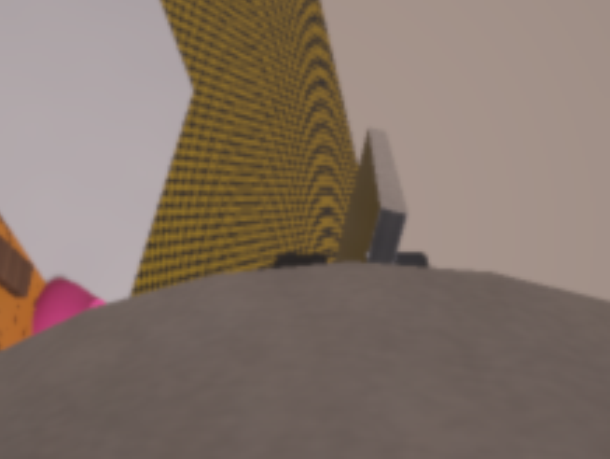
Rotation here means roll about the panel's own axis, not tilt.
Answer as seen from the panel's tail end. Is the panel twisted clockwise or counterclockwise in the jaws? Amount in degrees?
Clockwise, 14 degrees
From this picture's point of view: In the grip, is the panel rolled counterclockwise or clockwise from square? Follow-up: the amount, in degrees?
Clockwise, 14 degrees
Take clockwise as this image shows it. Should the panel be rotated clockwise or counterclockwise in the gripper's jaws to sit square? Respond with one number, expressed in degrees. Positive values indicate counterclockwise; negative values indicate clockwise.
14
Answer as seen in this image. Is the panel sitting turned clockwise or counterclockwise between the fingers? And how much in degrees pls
Clockwise, 14 degrees
